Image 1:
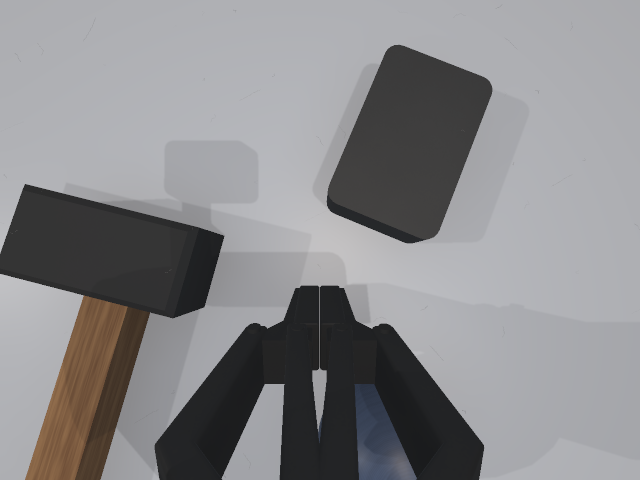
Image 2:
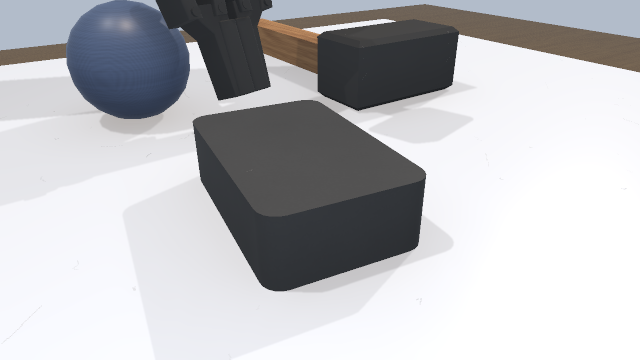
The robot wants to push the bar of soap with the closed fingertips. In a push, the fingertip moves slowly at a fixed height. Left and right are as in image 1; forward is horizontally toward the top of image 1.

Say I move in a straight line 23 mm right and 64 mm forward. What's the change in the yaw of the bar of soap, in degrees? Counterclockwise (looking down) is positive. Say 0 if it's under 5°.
-7

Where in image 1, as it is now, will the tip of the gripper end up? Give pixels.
(364, 177)

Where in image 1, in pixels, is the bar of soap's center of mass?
(404, 149)
